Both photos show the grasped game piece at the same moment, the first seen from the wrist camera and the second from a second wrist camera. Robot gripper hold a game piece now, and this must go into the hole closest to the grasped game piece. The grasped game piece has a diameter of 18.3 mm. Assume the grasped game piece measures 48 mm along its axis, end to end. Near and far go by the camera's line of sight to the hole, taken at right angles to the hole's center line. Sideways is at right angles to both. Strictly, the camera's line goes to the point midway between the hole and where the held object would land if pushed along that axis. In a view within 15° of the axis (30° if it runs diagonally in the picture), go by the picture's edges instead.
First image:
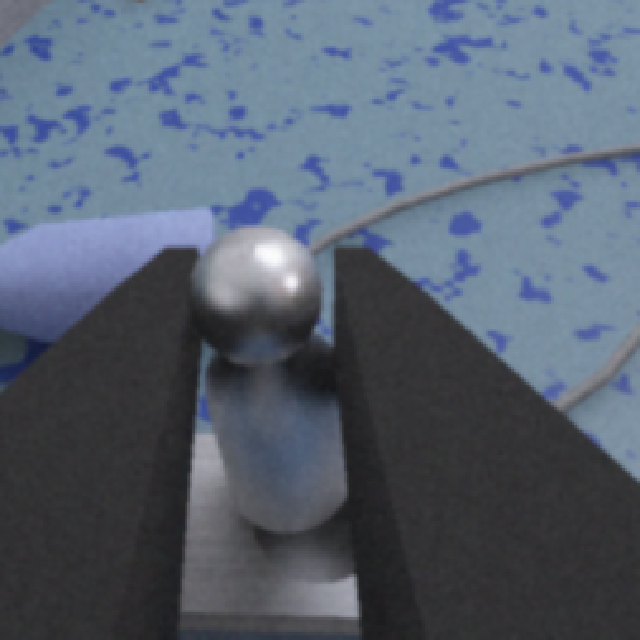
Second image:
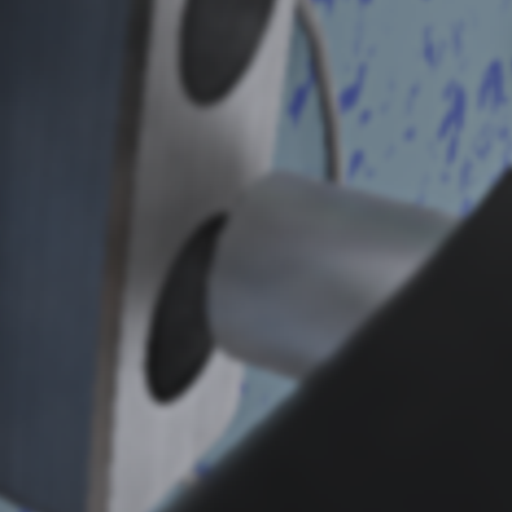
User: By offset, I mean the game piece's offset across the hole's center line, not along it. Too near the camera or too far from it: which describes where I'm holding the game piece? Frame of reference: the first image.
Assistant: Too far from it.
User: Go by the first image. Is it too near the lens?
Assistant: No
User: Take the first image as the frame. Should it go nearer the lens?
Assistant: Yes
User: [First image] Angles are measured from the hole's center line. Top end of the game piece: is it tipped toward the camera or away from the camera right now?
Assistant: toward
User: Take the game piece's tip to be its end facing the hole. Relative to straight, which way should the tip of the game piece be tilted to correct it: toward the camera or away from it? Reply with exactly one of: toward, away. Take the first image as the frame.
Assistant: toward
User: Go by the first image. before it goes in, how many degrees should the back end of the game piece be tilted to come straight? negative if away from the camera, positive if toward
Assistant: -5.3°
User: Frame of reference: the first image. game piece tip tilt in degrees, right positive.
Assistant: 6.2
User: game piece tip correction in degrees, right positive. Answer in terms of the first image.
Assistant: -6.2
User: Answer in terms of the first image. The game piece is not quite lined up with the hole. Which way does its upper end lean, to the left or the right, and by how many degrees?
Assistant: To the left, 6.2°
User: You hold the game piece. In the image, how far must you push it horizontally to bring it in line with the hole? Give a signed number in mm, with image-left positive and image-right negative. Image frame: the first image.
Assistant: -4.2 mm
